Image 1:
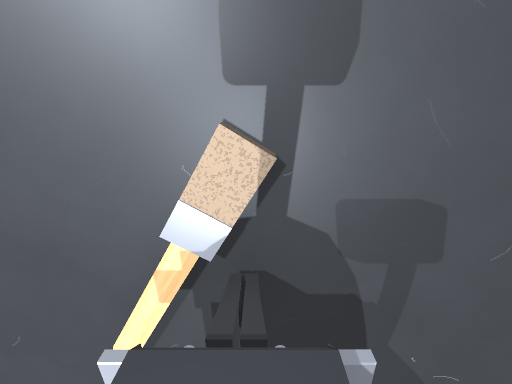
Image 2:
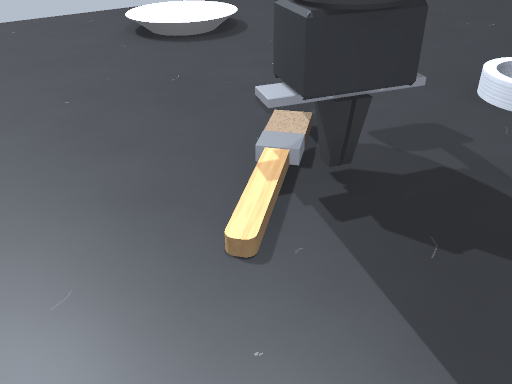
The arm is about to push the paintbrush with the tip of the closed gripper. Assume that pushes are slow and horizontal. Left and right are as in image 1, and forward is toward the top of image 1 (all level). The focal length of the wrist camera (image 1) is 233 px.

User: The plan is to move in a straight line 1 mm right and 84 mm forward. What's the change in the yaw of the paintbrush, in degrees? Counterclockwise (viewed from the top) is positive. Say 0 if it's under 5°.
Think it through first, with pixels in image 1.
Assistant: The push goes from (244, 281) to (243, 146).
In image 1, it goes mostly up.
The center of mass is at (184, 250).
The push's line passes right of the center of mass.
Pushing up, right of the center of mass, turns it counterclockwise.
Answer: 13

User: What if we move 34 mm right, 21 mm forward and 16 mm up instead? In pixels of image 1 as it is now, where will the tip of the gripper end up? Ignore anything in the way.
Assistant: (306, 270)
